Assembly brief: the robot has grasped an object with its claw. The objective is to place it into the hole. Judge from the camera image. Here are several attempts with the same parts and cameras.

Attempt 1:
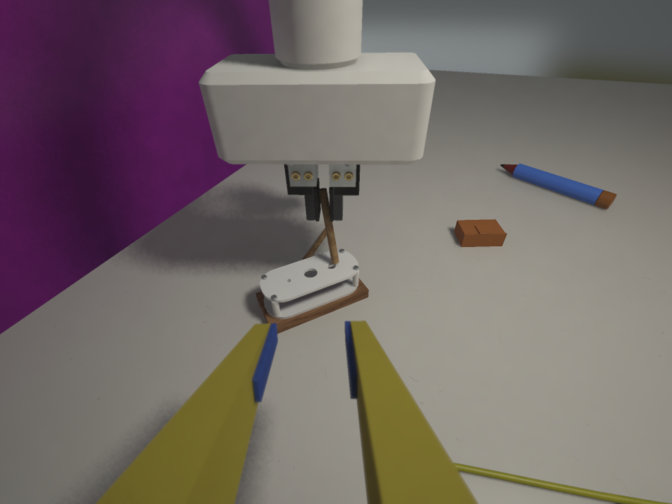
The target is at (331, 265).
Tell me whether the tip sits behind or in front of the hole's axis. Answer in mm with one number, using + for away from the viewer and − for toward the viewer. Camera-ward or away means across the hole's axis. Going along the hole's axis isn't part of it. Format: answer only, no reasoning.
2
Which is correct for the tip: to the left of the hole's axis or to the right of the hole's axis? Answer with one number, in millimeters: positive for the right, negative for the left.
3
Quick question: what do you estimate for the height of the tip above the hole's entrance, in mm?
2 mm

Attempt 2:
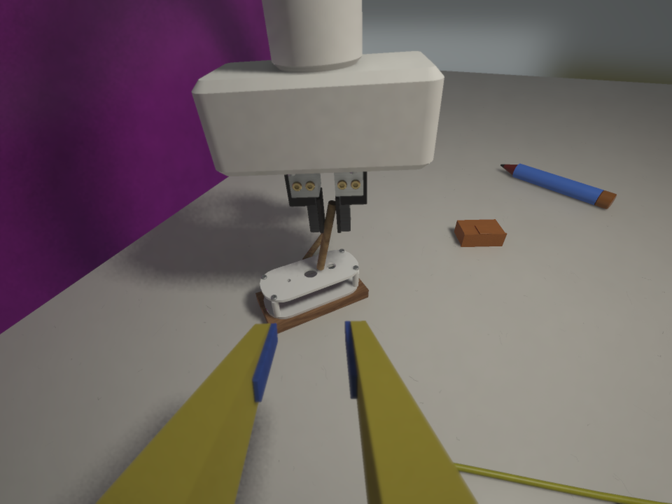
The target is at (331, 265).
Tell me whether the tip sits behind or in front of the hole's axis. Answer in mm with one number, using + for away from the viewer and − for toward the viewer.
-4
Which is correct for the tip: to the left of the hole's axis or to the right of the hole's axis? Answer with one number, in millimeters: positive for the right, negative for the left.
-9
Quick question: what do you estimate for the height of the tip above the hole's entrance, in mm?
2 mm

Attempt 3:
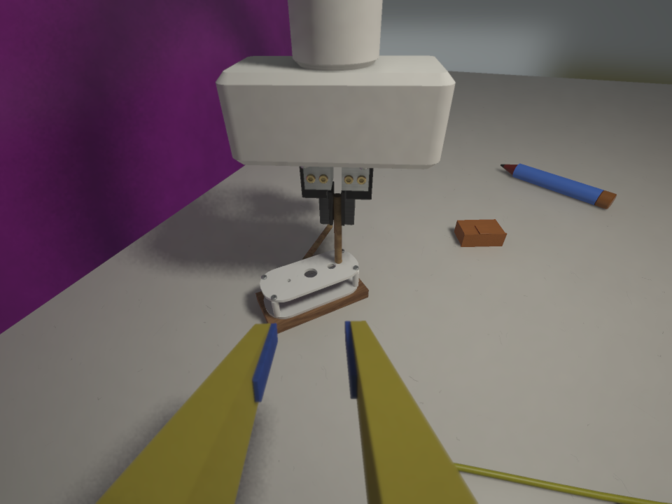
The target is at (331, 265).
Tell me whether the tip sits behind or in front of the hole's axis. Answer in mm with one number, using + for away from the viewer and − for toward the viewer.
5
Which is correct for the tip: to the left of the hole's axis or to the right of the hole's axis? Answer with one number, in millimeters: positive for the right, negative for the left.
6
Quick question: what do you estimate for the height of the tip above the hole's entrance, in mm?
0 mm

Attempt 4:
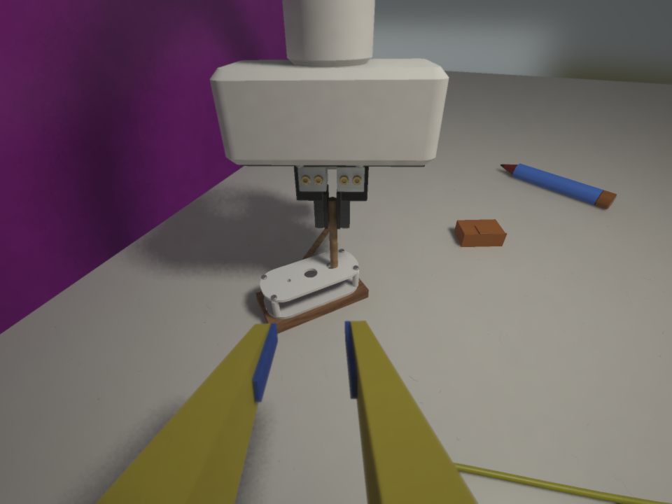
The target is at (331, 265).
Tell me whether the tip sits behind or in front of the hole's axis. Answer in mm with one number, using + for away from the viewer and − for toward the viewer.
0
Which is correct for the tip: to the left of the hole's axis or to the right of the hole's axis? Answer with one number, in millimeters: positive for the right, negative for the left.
2
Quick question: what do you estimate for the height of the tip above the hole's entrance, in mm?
0 mm

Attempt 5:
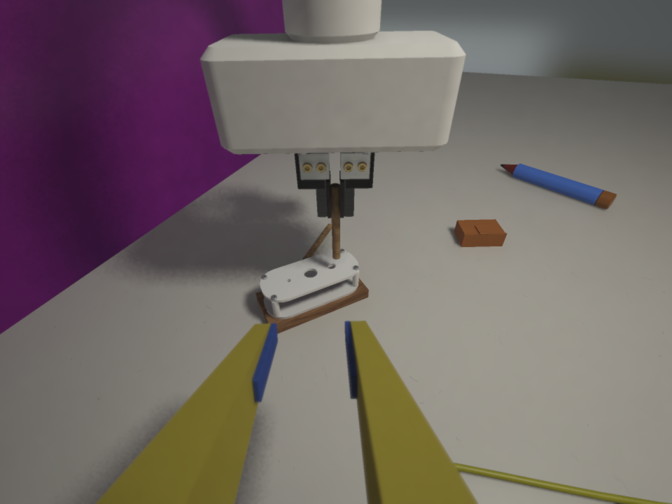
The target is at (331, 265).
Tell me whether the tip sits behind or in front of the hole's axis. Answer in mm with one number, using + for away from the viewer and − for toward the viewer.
-4
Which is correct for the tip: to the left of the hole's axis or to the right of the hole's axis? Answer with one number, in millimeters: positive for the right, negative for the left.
4
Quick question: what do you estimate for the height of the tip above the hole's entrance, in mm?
12 mm

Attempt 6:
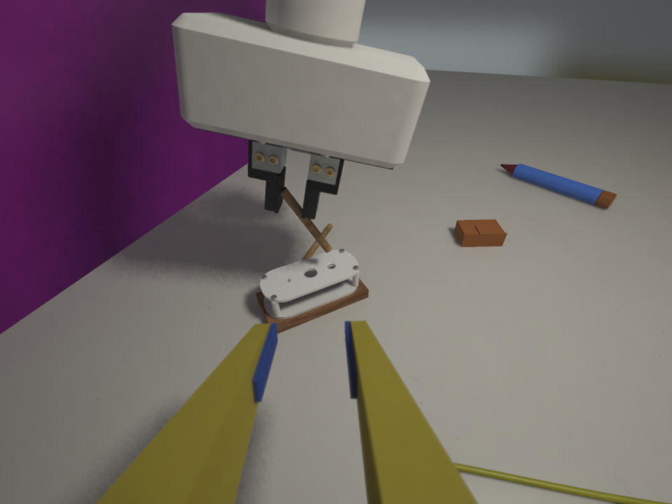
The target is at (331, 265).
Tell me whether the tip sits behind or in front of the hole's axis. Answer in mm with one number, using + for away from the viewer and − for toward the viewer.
-2
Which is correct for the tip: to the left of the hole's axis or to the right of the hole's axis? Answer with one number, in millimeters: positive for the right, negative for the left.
-2
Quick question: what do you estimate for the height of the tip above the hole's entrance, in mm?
18 mm

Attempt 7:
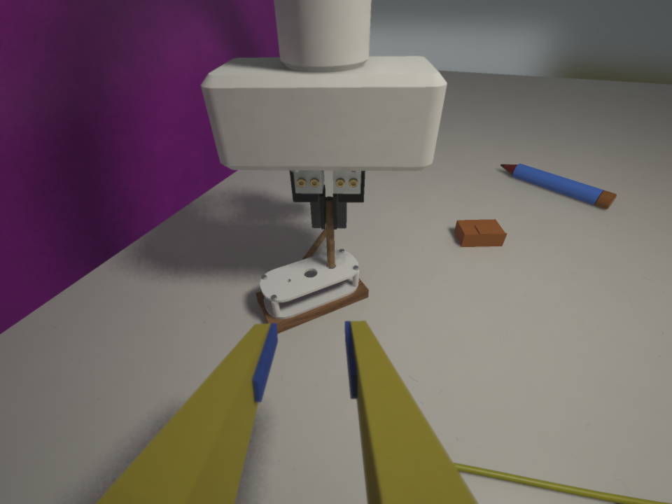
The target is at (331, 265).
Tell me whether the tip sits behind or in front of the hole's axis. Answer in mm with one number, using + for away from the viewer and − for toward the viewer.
0
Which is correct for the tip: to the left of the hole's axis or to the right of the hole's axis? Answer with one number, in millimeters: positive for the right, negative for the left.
0
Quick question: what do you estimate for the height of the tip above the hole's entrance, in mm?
0 mm

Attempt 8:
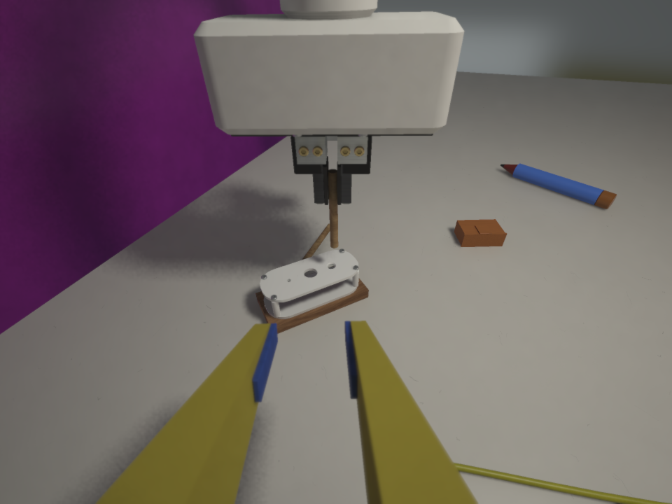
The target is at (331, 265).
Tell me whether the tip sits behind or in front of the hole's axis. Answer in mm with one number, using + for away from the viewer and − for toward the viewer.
-1
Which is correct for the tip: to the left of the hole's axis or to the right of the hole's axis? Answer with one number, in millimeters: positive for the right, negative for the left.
3
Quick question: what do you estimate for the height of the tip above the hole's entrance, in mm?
21 mm
